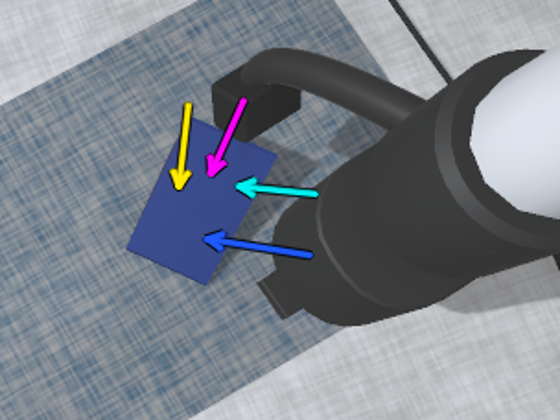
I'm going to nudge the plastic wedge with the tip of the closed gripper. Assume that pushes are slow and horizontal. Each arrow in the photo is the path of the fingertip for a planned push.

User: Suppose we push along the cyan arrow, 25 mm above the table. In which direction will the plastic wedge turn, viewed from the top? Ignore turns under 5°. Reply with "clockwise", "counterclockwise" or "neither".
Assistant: neither
